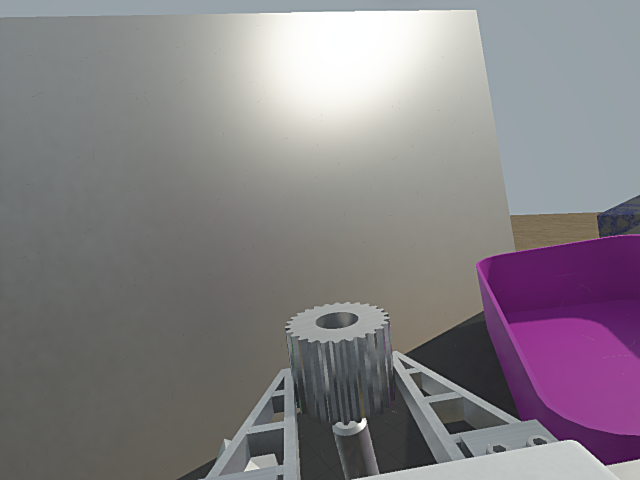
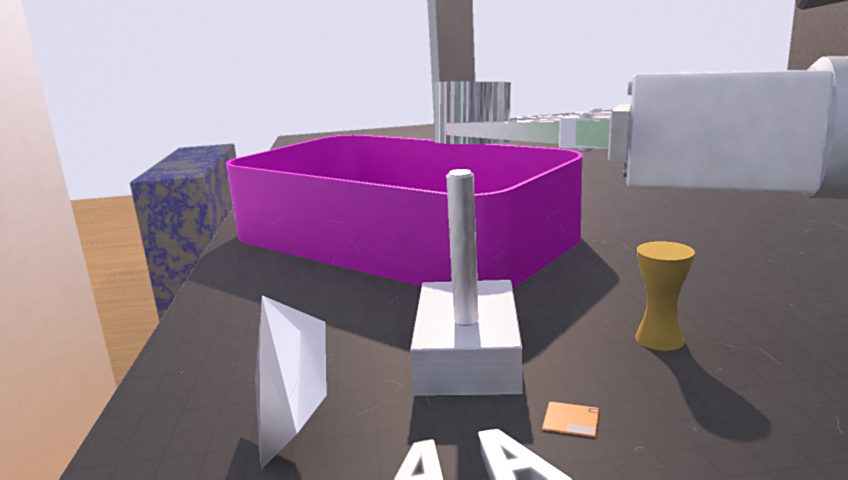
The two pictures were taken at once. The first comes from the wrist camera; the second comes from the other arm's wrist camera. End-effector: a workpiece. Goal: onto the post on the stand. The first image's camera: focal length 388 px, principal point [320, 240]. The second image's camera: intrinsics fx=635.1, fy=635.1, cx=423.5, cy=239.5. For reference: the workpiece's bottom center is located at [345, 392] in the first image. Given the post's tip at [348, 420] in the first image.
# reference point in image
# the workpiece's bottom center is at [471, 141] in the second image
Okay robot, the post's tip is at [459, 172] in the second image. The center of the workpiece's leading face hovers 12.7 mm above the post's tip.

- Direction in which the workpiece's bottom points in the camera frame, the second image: [0.00, 0.98, 0.22]
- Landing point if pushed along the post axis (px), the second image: [472, 171]
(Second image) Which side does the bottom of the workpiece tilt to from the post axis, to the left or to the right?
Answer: Left
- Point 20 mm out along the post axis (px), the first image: [334, 364]
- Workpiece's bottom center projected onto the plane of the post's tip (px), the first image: [354, 429]
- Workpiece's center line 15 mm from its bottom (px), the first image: [339, 347]
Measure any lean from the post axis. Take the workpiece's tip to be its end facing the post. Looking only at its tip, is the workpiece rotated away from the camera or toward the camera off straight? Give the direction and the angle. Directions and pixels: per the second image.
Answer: Toward the camera, 6.4°
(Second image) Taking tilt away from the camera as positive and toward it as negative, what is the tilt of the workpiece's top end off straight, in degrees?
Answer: +6.4°
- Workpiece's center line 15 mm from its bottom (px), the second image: [472, 104]
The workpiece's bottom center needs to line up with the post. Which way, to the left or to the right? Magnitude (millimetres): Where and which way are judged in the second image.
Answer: 5.4 mm left
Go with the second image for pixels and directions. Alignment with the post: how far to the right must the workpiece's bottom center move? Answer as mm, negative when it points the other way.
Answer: -5.4
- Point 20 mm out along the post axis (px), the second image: [457, 124]
